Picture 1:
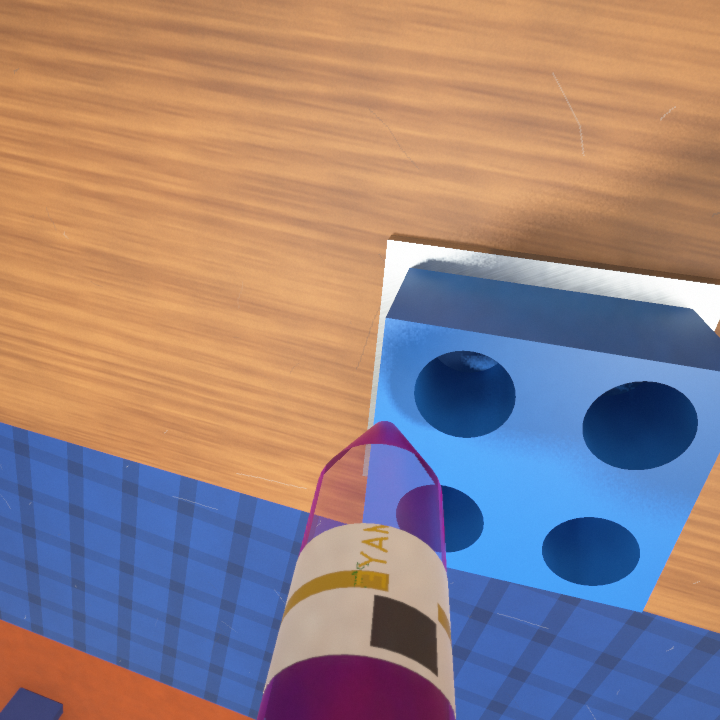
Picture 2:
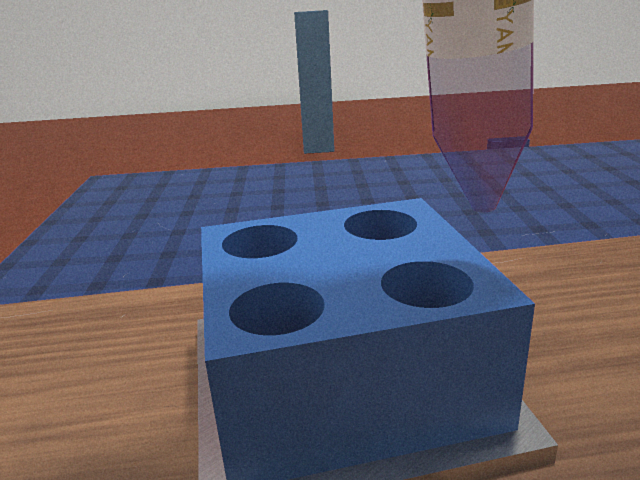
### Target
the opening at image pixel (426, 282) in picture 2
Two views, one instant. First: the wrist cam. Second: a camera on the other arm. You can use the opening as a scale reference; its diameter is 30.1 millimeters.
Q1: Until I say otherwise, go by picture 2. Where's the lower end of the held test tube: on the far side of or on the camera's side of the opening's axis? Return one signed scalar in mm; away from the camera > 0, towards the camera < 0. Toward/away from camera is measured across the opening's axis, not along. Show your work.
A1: Picture 2: leading end at (484, 207), opening at (426, 282)
Picture 1: leading end at (385, 431), opening at (463, 396)
Let g be the gap along the axis, d the offset away from picture 2's camera, and s the offset to the right in picture 2
s ≈ 16.8 mm
In picture 2 it looks 25.1 mm out along the axis: 0.86 g + 0.51 d - 0.03 s = 25.1
In picture 1 it looks -20.0 mm across the axis (right is positive): -0.52 d - 0.86 s = -20.0
Solving: g = 23.4 mm, d = 10.7 mm
So: +10.7
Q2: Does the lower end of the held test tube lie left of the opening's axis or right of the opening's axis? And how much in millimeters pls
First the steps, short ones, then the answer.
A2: Leading end at (484, 207), opening at (426, 282)
Gap along the axis ≈ 23.3 mm
Pushed straight in, it lands at (479, 270)
Its miss has a component of 51.7 px right
Scale that way ≈ 3.08 px/mm
Offset = 51.7 / 3.08 = 16.8 mm
So: 16.8 mm right
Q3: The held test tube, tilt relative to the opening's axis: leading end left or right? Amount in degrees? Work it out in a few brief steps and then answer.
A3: Leading end at (484, 207)
50 mm back along its center line: (478, 46)
If it were straight, that would be at (497, 43)
The difference has a component of 19.5 px left
At about 3.72 px/mm, that's 19.5 / 3.72 = 5.2 mm
Its tail end leans asin(5.2 / 50) = 6° that way, so its leading end points right
So: 6° right
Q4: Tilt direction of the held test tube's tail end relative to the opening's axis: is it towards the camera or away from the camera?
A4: Towards
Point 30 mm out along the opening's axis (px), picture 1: (458, 454)
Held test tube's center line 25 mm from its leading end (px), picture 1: (379, 493)
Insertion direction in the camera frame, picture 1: [0.22, -0.44, 0.87]
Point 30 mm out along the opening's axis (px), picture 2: (429, 198)
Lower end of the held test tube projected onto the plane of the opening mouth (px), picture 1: (398, 390)
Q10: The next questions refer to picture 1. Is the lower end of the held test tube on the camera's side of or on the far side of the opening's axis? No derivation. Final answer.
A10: Far side
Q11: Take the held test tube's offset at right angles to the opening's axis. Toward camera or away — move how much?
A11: 2.9 mm toward the camera.
